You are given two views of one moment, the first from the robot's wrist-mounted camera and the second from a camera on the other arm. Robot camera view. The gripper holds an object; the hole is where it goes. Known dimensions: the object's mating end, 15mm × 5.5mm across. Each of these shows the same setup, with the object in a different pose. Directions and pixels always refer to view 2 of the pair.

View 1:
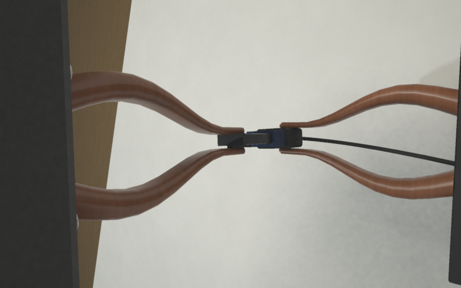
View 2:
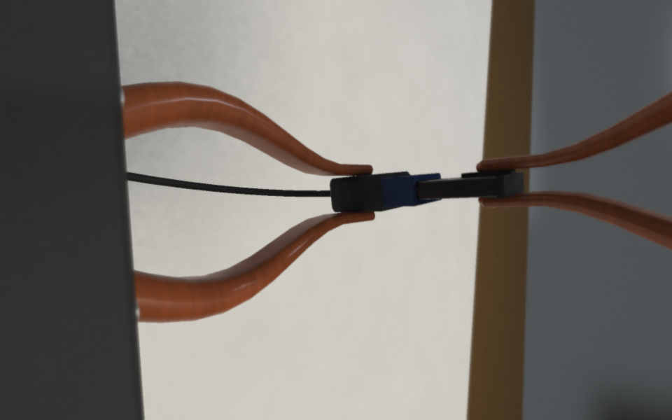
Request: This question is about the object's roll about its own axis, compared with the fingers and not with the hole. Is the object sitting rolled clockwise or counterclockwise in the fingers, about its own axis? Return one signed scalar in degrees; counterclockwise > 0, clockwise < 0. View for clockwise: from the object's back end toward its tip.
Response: 0.0

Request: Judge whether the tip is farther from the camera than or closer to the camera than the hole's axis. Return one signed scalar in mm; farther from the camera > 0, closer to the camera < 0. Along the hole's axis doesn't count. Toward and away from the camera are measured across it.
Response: 0.0

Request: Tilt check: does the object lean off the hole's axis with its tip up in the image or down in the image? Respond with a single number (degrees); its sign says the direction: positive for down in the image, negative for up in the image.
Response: 0.0

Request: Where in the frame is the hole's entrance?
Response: (428, 188)

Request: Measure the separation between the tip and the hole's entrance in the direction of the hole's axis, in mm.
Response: 0.2 mm

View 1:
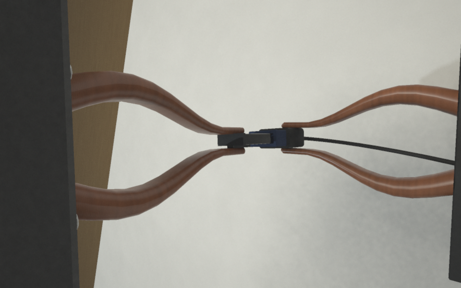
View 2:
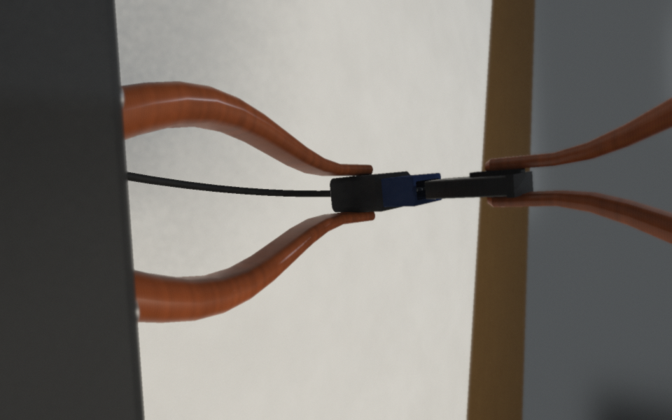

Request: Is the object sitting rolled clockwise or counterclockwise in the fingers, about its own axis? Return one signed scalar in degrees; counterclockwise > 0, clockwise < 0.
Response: 0.0

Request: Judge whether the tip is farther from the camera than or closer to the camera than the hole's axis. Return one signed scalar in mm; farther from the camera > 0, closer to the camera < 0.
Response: 0.0

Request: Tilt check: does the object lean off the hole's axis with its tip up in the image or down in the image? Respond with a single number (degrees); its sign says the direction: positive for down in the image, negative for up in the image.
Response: 0.0

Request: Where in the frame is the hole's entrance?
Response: (428, 188)

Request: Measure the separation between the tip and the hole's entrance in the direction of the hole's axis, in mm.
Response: 2.7 mm
